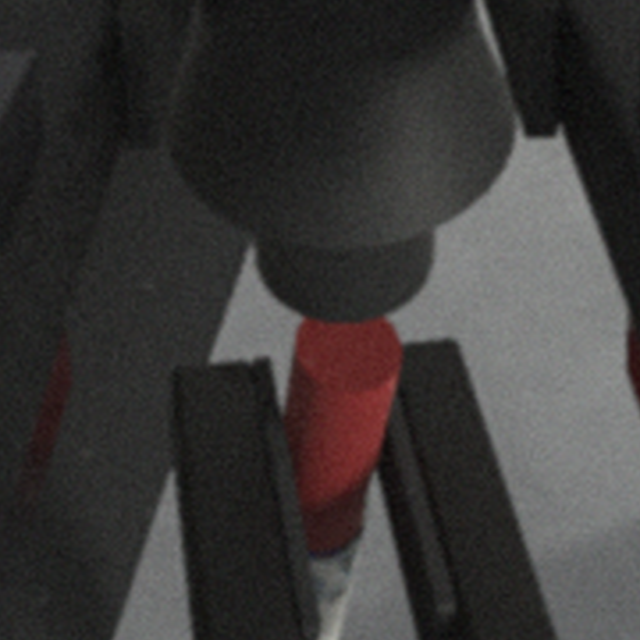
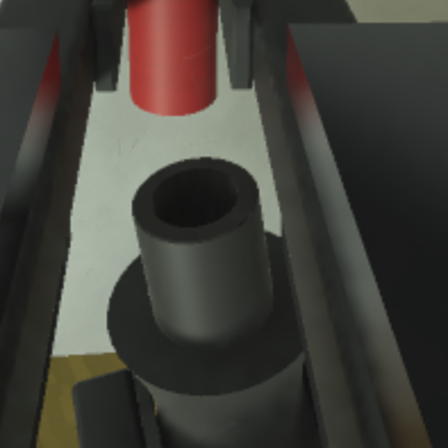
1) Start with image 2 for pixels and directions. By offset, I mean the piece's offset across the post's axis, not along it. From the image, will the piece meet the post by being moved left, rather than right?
Yes
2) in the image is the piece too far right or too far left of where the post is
too far right
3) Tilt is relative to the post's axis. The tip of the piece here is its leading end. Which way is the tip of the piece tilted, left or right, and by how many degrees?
Left, 8 degrees
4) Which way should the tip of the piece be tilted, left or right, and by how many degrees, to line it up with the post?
Right, 8 degrees
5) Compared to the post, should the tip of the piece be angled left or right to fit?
Right.
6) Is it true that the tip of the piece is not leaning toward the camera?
No
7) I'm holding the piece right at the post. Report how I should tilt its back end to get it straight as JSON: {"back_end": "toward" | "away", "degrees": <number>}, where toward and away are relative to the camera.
{"back_end": "toward", "degrees": 2}
